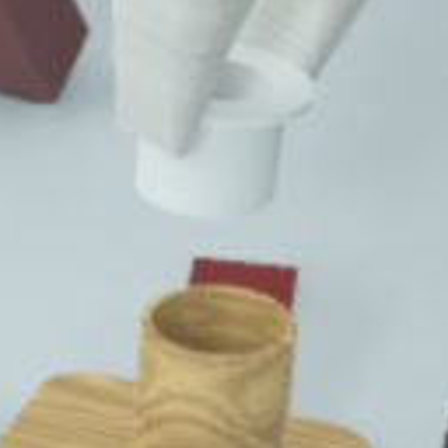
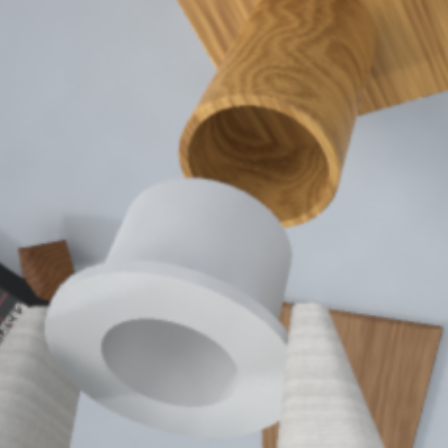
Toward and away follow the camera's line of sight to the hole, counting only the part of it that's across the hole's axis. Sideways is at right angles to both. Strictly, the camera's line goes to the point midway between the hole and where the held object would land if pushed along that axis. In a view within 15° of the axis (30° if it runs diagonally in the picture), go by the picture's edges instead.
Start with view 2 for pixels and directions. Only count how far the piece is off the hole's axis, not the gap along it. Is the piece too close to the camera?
Yes.
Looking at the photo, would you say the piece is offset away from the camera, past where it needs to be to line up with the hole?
No
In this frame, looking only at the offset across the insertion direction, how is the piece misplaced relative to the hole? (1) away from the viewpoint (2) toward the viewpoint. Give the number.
2
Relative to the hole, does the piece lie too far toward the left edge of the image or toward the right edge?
It lies too far toward the left edge.
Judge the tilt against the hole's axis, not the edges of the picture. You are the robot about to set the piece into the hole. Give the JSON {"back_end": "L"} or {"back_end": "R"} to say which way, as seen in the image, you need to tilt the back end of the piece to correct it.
{"back_end": "L"}
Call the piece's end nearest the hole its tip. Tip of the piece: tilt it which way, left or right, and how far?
2° to the right
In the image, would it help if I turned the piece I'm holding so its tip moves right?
Yes
